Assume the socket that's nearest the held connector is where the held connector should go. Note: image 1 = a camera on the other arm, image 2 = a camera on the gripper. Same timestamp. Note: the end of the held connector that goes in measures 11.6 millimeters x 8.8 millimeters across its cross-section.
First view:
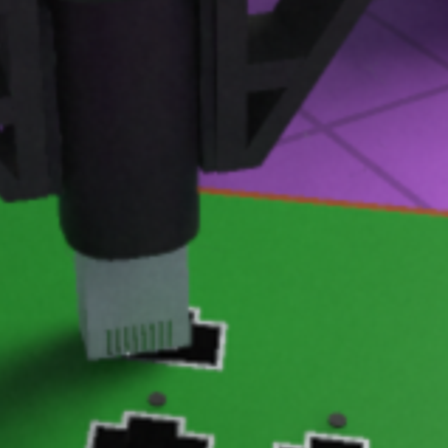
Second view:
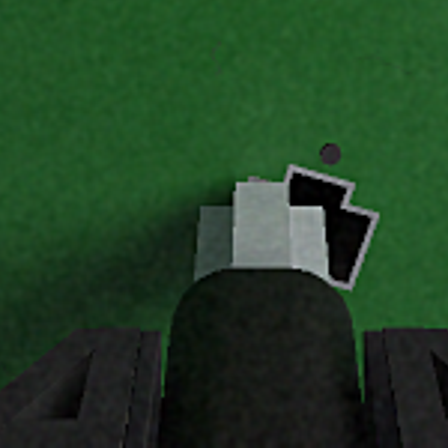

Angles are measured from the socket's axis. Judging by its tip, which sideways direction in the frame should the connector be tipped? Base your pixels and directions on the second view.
Left

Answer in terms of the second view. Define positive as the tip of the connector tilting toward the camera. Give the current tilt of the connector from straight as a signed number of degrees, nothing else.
-5.8

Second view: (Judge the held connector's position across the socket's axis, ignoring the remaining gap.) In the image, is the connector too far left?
Yes

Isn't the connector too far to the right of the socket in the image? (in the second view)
No

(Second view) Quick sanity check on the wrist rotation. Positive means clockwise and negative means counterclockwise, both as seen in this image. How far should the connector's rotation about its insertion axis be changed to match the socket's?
18.9°

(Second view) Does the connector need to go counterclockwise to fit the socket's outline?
No

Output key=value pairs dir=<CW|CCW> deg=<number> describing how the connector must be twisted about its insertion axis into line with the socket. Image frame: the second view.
dir=CW deg=18.9
